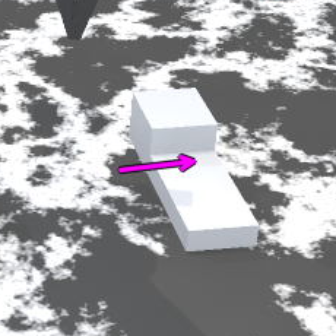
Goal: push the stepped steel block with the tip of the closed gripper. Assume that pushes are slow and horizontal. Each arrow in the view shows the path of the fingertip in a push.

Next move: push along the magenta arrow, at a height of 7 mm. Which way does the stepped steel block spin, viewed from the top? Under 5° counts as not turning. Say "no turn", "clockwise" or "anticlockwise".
clockwise
